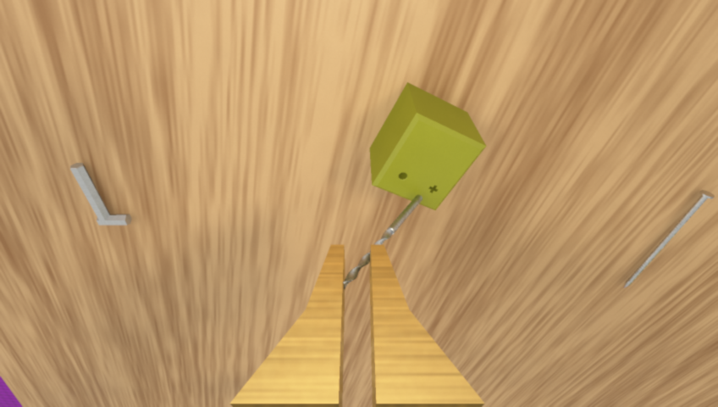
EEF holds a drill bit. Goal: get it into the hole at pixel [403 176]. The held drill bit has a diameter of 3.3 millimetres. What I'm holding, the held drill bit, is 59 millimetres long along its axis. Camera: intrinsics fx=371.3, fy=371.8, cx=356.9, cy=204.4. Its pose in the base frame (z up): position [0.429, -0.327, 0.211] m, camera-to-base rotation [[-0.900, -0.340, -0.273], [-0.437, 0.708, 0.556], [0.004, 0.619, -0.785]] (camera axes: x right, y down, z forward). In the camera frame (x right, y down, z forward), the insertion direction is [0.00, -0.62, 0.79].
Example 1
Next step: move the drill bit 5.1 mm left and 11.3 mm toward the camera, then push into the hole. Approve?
Not yet. Swing the drill bit's rear end 32 deg right and 9 deg away from the camera, pivoting on its leading end. Then make that move, and guide it straight in.
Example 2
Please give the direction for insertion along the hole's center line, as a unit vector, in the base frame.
[0.00, 0.00, -1.00]
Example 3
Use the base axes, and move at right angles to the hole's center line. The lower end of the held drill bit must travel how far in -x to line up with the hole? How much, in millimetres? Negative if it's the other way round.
-11.2
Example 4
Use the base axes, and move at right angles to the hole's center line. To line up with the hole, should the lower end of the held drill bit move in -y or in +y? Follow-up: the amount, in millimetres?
5.3 mm -y
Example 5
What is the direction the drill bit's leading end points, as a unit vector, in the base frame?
[-0.49, -0.24, -0.84]
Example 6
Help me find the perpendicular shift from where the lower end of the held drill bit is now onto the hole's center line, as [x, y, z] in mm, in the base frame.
[11.2, -5.3, 0.0]
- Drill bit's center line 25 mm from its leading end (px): (391, 229)
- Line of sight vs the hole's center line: 35 deg
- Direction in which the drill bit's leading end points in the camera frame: [0.54, -0.52, 0.66]
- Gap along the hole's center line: 2.1 mm
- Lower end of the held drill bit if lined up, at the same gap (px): (403, 179)
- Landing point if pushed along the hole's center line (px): (418, 194)
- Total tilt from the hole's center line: 33 deg
